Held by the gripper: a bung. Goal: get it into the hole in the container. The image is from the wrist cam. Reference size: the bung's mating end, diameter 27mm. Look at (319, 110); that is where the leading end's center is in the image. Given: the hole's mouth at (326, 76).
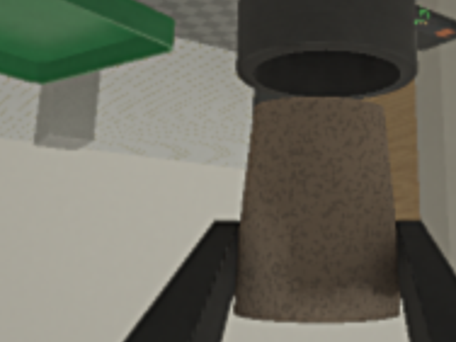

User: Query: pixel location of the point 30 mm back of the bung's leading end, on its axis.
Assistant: (317, 280)
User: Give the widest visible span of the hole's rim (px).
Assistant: 147 px
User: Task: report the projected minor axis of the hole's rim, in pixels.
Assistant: 47 px
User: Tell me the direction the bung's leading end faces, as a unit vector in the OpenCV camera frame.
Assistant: [0.01, -0.98, 0.20]
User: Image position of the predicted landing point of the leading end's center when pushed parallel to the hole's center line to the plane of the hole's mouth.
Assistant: (319, 71)
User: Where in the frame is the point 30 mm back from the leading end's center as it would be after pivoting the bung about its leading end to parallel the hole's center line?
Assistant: (318, 280)
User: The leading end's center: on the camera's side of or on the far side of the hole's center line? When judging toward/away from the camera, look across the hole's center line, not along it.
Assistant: Camera's side
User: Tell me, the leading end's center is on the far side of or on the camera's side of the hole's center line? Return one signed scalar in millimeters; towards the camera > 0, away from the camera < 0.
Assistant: 2.6
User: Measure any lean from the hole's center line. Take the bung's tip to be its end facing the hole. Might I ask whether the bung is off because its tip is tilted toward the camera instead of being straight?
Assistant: Yes
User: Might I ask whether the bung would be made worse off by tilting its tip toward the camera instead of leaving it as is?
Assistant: Yes
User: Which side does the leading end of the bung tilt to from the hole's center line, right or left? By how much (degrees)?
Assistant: Right, 0.3°
